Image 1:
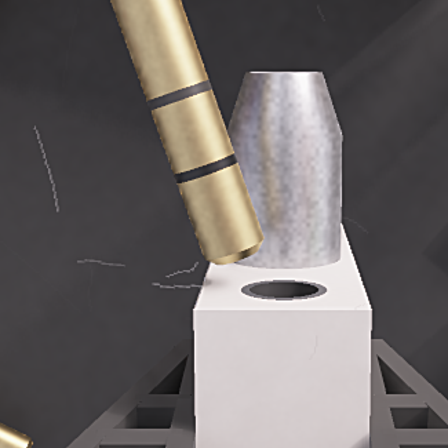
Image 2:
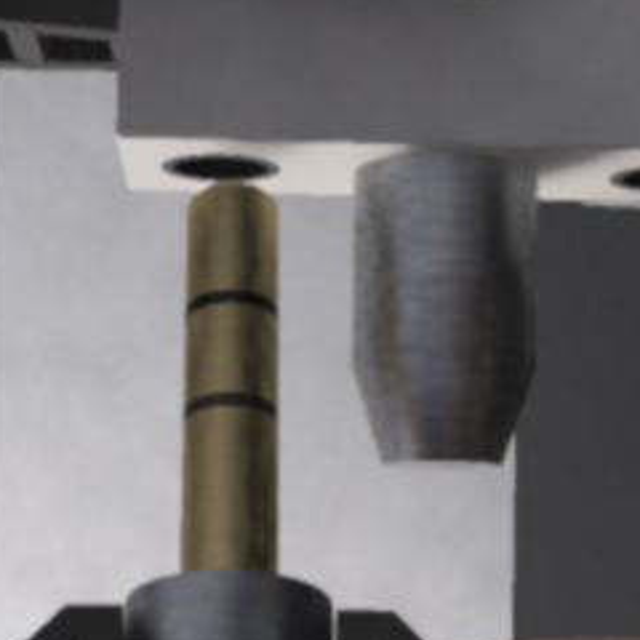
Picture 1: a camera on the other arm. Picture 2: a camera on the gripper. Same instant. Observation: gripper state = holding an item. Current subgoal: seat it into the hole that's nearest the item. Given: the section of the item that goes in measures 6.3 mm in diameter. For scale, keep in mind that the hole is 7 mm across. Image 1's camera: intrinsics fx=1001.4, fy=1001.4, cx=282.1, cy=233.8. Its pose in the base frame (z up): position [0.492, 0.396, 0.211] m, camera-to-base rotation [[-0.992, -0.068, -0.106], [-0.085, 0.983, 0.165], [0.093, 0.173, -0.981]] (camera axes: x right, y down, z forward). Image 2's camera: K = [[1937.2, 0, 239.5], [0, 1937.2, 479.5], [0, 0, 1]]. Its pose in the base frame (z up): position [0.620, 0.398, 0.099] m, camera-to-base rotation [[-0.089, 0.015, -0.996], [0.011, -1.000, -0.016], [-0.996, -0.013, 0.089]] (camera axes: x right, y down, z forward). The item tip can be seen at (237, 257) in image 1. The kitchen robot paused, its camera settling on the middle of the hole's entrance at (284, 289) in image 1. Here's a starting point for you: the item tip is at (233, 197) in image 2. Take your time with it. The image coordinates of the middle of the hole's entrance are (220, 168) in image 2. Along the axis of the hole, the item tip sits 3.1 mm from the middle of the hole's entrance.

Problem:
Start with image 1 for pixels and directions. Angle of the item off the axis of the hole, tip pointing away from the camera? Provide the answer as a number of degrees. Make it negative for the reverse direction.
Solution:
-1
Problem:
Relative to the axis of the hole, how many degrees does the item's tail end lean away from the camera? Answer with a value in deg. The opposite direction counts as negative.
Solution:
1
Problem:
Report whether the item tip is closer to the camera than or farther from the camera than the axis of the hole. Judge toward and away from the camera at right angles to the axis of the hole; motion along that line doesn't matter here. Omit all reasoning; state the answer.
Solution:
Farther
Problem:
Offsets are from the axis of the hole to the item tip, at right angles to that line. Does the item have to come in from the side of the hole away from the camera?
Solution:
Yes
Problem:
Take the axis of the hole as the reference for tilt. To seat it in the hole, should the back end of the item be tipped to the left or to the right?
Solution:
right
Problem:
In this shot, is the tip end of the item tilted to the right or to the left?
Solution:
It's tilted to the right.
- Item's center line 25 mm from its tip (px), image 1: (151, 16)
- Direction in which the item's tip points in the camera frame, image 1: [0.33, 0.93, 0.16]
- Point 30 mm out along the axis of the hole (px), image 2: (211, 585)
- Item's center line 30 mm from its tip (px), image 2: (228, 605)
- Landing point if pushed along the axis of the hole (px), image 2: (234, 153)
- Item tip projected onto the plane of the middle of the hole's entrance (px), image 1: (237, 287)
